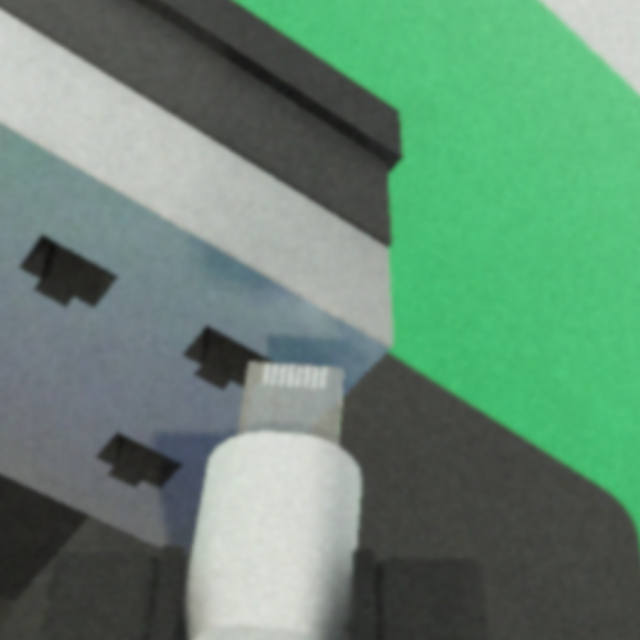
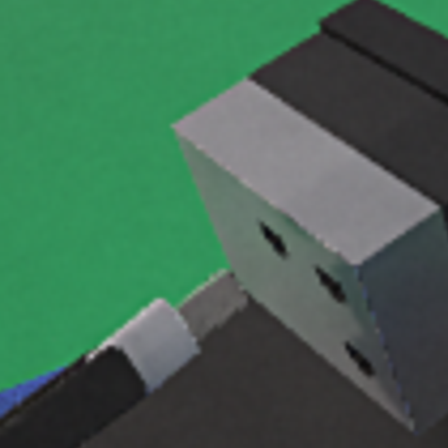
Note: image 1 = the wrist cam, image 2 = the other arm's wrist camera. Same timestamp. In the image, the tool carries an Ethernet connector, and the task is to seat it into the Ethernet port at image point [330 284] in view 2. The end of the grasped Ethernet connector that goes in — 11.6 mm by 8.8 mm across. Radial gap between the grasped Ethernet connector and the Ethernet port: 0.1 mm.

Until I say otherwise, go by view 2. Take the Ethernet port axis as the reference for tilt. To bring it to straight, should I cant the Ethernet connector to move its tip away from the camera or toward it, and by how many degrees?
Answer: Tip away from the camera, 4°

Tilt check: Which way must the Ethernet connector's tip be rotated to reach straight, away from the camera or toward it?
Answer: The tip must be rotated 4° away from the camera.

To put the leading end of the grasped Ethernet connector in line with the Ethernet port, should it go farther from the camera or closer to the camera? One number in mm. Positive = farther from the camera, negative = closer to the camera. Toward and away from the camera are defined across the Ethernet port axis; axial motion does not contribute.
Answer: +11.4

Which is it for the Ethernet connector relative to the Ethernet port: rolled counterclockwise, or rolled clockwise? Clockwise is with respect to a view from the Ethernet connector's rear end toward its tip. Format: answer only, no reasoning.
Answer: Counterclockwise

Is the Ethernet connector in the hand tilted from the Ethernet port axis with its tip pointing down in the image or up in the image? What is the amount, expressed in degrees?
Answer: Up, 4°

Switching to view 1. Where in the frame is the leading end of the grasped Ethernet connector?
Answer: (296, 382)

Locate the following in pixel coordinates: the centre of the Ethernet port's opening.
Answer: (228, 358)

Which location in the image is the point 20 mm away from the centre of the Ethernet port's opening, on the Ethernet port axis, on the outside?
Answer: (220, 454)

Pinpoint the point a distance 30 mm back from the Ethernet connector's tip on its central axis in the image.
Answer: (271, 575)

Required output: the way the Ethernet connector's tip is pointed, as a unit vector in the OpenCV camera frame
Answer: [0.09, -0.73, 0.68]

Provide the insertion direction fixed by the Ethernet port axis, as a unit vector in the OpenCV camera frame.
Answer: [0.02, -0.69, 0.73]

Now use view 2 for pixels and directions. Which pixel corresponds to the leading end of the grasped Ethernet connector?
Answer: (232, 281)

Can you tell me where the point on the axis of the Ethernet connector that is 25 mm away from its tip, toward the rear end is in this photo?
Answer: (145, 352)

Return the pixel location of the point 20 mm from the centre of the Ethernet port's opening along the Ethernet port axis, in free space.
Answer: (262, 332)

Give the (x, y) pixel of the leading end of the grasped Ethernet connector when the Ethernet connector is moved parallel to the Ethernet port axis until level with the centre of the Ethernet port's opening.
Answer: (309, 227)

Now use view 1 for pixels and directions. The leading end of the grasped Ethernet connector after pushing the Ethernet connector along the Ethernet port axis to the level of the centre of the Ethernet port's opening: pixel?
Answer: (299, 278)

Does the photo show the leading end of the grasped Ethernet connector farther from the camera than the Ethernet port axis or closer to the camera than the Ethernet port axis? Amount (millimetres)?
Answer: Closer, 15.0 mm

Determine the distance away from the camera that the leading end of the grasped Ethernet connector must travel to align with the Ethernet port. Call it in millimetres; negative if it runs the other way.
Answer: +15.0
